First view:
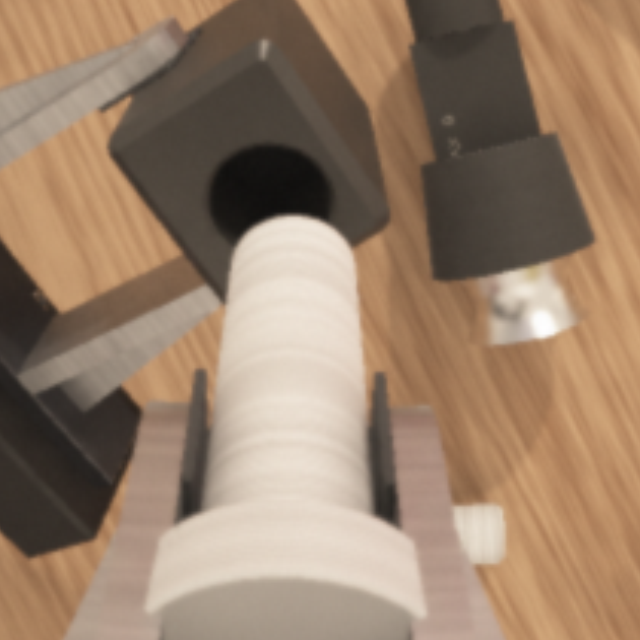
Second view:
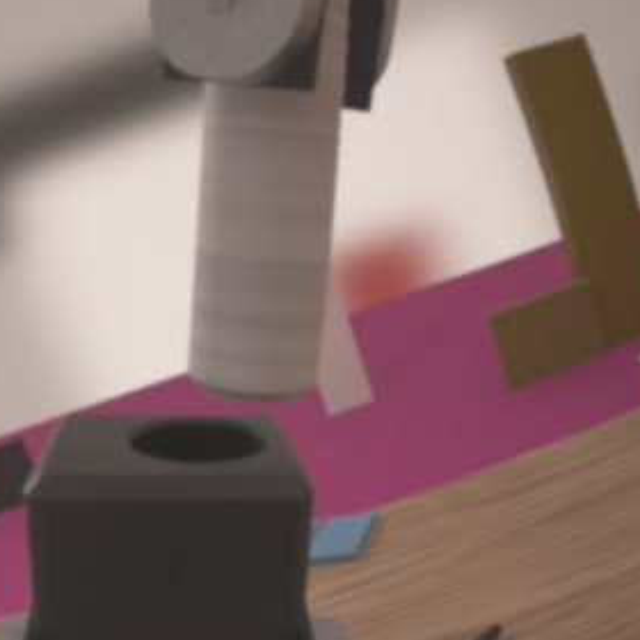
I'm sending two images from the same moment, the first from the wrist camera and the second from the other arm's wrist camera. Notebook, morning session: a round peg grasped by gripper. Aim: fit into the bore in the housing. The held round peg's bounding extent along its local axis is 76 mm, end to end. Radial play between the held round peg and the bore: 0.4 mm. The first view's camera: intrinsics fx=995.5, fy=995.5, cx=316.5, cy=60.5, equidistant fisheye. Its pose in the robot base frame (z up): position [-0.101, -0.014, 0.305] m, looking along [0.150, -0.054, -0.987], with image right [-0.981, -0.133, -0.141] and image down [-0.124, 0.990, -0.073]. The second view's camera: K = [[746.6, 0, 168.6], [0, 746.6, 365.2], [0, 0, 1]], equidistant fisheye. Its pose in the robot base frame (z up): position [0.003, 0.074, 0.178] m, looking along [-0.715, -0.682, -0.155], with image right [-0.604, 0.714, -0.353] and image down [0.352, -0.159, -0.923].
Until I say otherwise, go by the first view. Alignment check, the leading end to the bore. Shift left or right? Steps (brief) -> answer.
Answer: Leading end at (293, 264), bore at (269, 205)
Gap along the axis ≈ 7.7 mm
Pushed straight in, it lands at (293, 243)
Its miss has a component of 26.3 px right
Scale that way ≈ 6.28 px/mm
Offset = 26.3 / 6.28 = 4.2 mm
Answer: left
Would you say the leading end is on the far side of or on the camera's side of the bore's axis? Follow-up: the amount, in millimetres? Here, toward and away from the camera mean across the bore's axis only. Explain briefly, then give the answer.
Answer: The first view: leading end at (293, 264), bore at (269, 205)
The second view: leading end at (251, 387), bore at (197, 437)
Let g be the gap along the axis, d the offset away from the first view's camera, and s the offset to the right in the first view
s ≈ 4.2 mm
In the first view it looks 8.7 mm out along the axis: 0.39 g + 0.92 d - 0.03 s = 8.7
In the second view it looks 7.3 mm out along the axis: 0.95 g - 0.18 d + 0.26 s = 7.3
Solving: g = 7.7 mm, d = 6.3 mm
Answer: far side, 6.3 mm
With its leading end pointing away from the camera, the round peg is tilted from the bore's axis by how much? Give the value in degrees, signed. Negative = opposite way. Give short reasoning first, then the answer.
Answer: If it were straight, the round peg would be seen about 26° from end-on
It's seen about 31° from end-on
Its rear end leans 31 - 26 = 5° away from the camera, so its leading end points towards the camera
Answer: -5
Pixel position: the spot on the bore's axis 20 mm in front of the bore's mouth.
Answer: (264, 261)
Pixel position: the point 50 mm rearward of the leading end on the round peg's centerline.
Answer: (288, 488)
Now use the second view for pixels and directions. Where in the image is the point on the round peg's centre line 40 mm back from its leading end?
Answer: (273, 102)
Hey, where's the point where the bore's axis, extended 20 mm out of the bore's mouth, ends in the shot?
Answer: (198, 301)
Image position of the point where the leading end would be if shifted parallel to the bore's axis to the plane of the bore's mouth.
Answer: (249, 438)
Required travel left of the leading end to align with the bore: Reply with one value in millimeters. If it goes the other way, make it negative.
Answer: 7.6
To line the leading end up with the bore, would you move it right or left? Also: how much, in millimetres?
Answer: left, 7.6 mm
